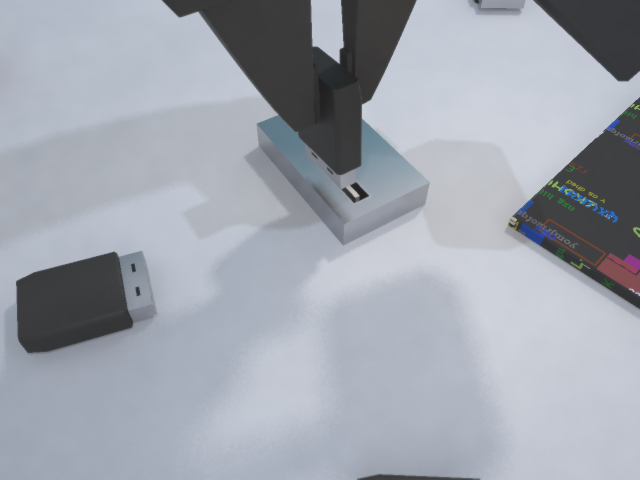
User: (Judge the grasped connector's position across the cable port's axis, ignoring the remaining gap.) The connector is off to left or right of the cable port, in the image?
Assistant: Left
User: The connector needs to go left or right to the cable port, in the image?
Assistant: Right
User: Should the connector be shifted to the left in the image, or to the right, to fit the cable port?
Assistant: It should be shifted to the right.
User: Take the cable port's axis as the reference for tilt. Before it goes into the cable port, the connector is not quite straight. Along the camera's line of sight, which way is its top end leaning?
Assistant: Away from the camera
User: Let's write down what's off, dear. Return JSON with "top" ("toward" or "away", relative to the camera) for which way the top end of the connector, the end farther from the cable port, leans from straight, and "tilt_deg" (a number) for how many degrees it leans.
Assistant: {"top": "away", "tilt_deg": 2}
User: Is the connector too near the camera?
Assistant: Yes
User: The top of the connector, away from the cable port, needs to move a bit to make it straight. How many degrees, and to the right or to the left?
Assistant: 3° to the right
